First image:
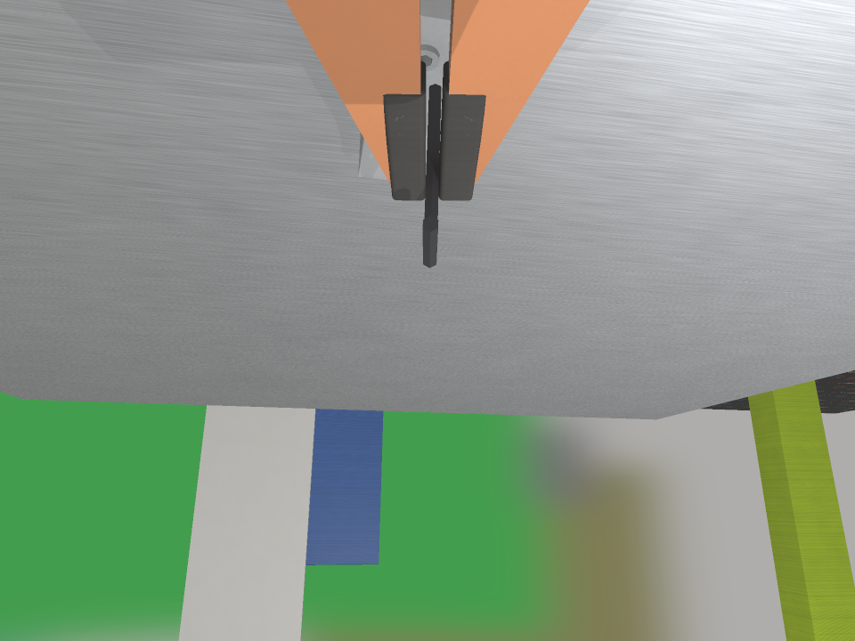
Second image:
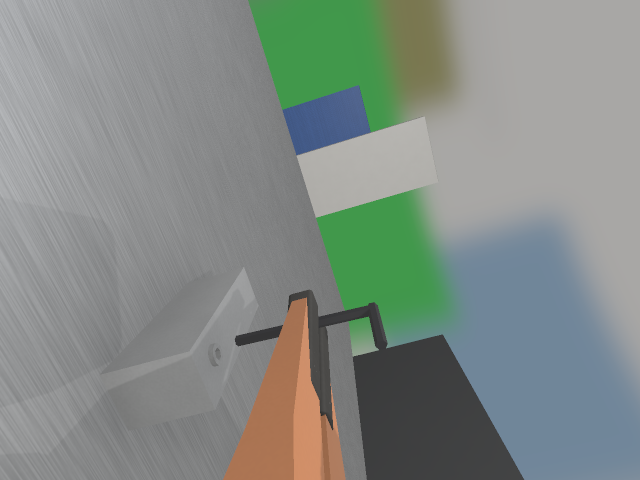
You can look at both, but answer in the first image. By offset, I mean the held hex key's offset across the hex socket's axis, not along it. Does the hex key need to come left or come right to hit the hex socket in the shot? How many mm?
Left, 2.5 mm
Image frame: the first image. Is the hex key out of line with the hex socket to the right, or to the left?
right
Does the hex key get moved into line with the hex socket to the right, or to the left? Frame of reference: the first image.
left
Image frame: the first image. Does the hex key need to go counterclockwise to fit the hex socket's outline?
No
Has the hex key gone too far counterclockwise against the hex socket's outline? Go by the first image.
Yes
